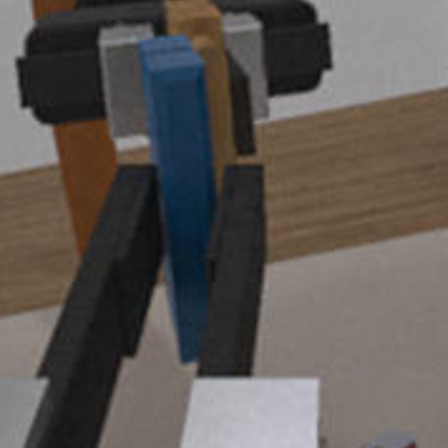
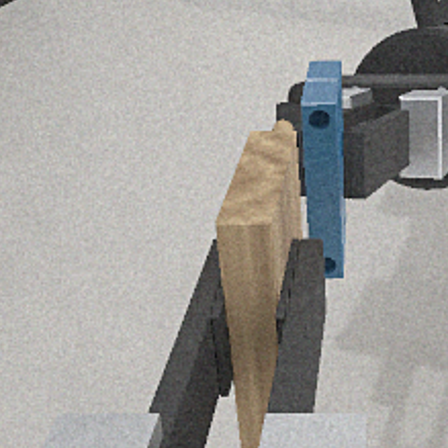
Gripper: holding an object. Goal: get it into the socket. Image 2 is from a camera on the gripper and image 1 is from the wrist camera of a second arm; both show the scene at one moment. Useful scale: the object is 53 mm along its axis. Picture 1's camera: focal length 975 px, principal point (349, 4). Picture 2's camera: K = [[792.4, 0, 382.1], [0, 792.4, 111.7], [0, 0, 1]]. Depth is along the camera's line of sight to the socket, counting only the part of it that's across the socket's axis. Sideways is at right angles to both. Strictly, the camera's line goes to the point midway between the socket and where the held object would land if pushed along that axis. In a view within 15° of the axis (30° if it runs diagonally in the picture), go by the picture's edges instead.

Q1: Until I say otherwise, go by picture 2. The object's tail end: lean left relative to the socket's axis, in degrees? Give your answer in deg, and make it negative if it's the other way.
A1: 1
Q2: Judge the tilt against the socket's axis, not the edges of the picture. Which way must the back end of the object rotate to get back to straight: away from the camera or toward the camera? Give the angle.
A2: Toward the camera, 2°
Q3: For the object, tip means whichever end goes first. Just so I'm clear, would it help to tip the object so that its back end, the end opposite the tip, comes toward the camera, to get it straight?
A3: Yes
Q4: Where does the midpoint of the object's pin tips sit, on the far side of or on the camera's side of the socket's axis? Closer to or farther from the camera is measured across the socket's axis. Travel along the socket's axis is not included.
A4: far side
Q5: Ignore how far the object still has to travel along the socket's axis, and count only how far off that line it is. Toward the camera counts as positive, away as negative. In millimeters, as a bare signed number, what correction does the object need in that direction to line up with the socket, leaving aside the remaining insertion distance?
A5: 2.7
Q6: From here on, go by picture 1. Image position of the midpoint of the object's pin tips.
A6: (217, 159)
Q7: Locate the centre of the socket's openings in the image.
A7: (174, 162)
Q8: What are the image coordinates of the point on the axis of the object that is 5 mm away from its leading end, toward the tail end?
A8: (215, 153)
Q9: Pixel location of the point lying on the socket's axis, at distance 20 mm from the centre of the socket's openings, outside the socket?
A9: (166, 136)
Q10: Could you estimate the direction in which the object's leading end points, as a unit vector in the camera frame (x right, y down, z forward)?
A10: [0.23, 0.10, -0.97]
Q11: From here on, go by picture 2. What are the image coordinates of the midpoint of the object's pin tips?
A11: (288, 203)
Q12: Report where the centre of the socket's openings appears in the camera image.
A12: (323, 195)
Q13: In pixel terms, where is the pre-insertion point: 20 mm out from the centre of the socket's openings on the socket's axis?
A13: (318, 237)
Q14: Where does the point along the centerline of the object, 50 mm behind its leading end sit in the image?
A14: (257, 334)
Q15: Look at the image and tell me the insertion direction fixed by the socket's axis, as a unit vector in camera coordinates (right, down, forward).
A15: [-0.02, -0.38, 0.92]
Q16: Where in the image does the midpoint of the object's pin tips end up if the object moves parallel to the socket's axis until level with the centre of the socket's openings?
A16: (289, 200)
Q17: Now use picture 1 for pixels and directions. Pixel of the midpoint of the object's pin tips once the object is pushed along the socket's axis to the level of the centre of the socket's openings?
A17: (218, 161)
